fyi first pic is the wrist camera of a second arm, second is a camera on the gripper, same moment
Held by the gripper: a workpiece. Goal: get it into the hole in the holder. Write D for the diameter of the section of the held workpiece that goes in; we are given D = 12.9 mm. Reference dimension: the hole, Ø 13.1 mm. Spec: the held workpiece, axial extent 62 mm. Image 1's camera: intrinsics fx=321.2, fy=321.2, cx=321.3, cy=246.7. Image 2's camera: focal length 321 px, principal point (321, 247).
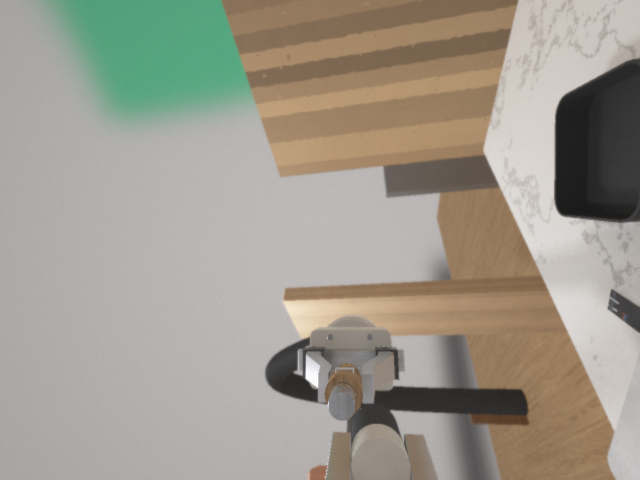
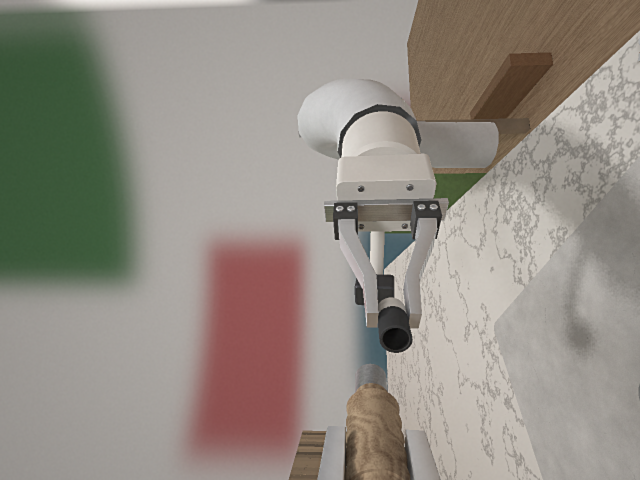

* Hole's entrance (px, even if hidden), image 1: (374, 427)
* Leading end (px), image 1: (341, 406)
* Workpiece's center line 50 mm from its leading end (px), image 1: (346, 380)
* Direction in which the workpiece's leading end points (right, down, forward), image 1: [-0.12, -0.17, -0.98]
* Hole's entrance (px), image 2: (395, 339)
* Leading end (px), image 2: (370, 375)
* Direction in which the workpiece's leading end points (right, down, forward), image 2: [0.10, -0.32, 0.94]
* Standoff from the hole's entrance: 28 mm
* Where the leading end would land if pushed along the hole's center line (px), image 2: (368, 335)
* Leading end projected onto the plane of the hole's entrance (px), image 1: (338, 431)
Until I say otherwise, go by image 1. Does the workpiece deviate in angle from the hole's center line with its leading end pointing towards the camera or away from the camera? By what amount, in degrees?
Towards, 1.2°
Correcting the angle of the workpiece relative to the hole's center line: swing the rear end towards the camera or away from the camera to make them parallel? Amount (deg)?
Towards, 1.2°
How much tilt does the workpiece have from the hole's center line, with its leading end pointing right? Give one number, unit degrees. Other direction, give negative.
-0.9
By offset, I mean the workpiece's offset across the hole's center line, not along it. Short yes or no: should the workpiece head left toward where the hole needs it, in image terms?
No
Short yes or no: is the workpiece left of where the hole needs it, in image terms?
Yes
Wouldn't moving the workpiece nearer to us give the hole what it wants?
Yes
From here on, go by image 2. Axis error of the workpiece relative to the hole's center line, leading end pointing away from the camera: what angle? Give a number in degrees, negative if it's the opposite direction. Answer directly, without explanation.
1.1
